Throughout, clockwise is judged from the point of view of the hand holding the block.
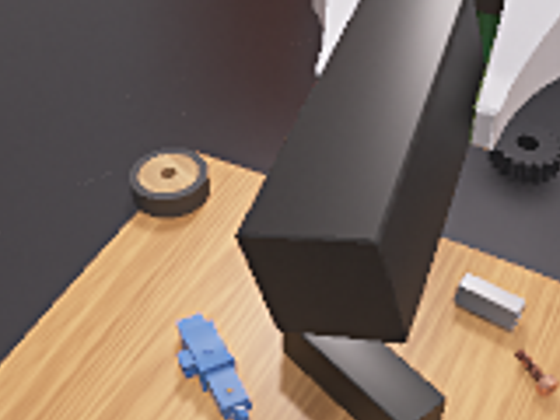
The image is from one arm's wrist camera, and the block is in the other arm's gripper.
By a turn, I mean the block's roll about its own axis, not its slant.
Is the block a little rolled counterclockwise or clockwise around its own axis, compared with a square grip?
Clockwise

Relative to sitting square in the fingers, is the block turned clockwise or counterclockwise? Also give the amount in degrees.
15° clockwise
